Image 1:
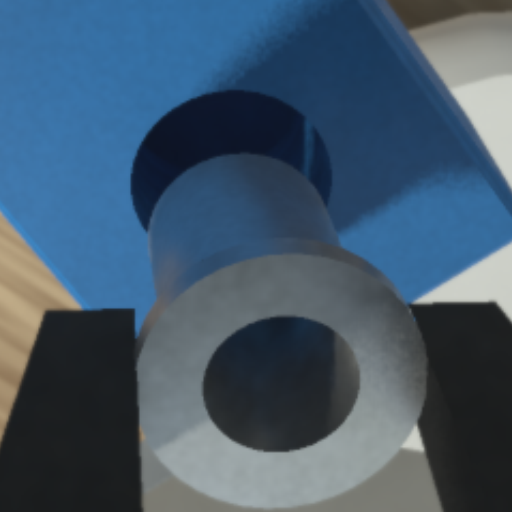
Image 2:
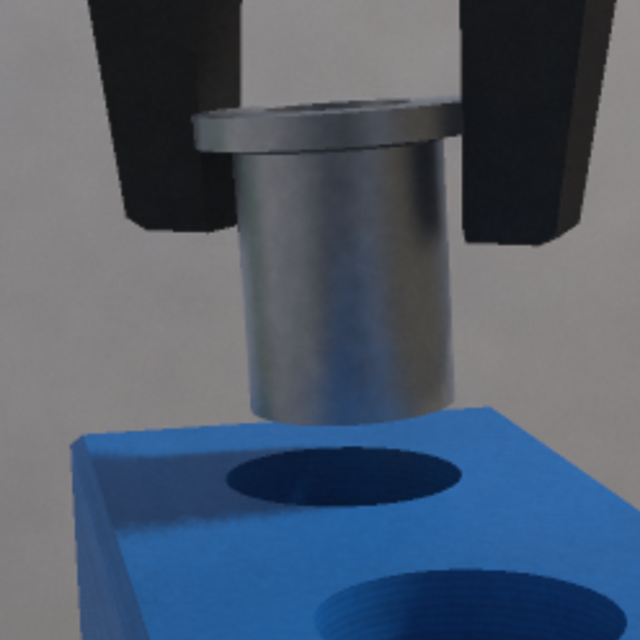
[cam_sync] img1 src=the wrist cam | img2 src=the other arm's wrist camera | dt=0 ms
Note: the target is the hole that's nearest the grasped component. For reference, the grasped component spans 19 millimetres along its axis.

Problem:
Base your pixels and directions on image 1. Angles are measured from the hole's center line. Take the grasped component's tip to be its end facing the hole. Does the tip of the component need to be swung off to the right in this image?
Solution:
Yes.

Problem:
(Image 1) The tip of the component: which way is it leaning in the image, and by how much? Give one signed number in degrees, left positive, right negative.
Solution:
2°

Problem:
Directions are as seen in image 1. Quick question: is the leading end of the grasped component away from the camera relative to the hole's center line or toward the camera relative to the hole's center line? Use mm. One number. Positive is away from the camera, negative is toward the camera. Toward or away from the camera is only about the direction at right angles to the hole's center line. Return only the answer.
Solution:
2.2

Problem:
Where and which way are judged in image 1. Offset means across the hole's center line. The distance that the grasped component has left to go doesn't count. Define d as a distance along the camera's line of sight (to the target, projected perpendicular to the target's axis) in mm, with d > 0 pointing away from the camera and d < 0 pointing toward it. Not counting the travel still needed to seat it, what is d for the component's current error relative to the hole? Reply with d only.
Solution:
2.2

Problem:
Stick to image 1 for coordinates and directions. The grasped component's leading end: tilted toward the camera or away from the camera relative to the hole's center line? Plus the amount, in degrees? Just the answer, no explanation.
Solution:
0°

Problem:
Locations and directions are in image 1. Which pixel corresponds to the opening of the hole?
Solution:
(231, 182)

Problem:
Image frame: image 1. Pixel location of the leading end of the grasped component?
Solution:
(238, 236)

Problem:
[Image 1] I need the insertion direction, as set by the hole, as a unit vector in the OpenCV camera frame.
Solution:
[0.00, -0.34, 0.94]

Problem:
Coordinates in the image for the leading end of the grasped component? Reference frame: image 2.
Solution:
(353, 402)

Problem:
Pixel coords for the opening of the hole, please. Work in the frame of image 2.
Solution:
(343, 475)

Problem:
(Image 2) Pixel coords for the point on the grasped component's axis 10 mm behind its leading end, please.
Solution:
(343, 249)

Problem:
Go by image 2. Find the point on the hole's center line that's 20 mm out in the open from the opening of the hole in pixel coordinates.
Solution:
(336, 162)

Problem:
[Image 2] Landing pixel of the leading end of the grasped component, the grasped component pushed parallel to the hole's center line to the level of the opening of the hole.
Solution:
(354, 466)

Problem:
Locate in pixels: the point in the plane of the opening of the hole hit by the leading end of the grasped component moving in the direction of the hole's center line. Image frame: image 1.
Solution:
(232, 208)

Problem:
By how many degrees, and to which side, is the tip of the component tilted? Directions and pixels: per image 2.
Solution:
2° to the right

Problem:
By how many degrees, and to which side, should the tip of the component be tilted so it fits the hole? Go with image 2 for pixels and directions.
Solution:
2° to the left
